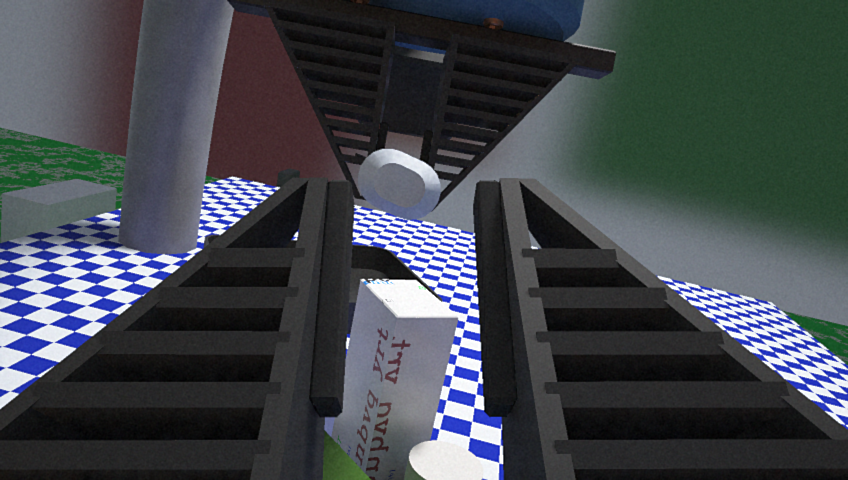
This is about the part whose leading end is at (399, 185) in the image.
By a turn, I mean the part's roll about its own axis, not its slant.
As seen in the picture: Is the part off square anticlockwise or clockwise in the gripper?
Clockwise
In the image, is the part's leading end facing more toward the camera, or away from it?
Toward
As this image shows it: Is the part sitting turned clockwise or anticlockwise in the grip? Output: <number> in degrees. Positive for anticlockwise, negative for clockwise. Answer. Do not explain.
-15
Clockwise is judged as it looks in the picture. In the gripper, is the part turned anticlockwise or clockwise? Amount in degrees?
Clockwise, 15°
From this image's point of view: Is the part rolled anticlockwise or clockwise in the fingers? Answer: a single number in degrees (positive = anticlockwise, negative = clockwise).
-15
